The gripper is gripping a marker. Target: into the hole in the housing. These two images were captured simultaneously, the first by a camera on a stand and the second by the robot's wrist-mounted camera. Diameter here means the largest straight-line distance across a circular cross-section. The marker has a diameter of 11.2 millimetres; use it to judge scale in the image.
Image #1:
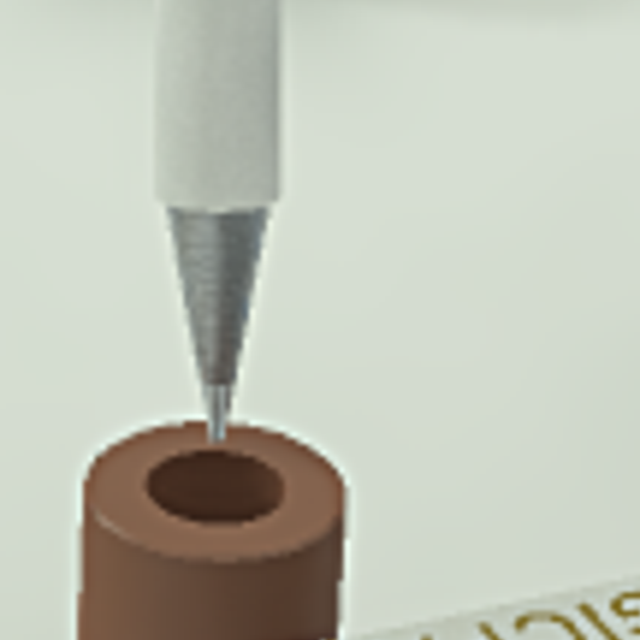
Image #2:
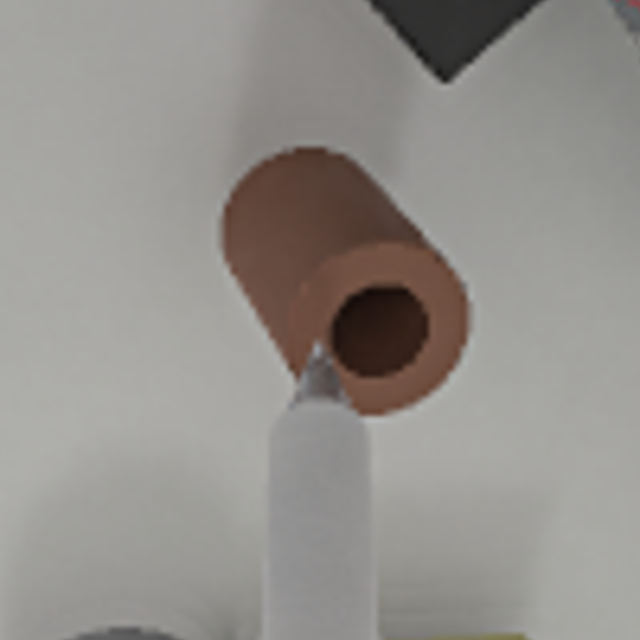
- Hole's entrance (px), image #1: (215, 487)
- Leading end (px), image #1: (217, 439)
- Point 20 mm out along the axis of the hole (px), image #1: (226, 292)
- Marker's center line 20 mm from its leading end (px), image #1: (217, 223)
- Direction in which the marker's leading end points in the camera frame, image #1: [0.00, 0.94, 0.33]
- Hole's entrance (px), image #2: (379, 331)
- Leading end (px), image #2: (319, 346)
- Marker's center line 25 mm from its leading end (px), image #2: (319, 455)
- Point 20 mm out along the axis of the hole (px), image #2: (430, 400)
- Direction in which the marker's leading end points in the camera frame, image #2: [0.00, -0.67, 0.75]
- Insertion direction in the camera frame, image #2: [-0.25, -0.59, 0.77]
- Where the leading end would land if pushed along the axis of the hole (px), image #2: (319, 345)
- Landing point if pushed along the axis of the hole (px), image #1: (216, 442)
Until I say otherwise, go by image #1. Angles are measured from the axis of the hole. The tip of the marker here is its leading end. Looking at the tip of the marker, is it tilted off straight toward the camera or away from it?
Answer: Toward
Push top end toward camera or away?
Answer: toward
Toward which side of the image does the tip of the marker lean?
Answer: Right
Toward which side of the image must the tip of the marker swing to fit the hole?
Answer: Left
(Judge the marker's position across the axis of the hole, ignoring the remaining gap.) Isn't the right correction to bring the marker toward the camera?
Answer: Yes
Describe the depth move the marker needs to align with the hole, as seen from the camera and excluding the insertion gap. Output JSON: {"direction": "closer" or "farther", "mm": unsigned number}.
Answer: {"direction": "closer", "mm": 7.6}
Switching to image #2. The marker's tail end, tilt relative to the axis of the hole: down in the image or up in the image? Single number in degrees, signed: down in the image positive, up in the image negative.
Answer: +5
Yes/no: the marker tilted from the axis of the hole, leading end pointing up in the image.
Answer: Yes
